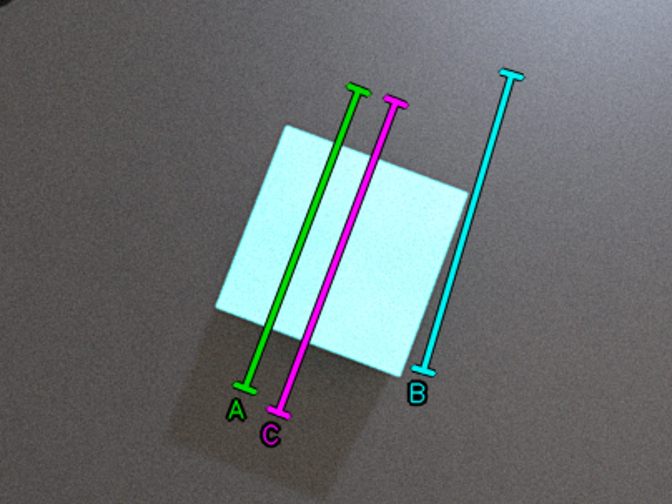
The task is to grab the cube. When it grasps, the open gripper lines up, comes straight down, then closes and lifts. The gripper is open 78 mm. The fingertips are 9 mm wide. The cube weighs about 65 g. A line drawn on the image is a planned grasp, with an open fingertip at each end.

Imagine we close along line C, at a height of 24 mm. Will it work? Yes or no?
Yes
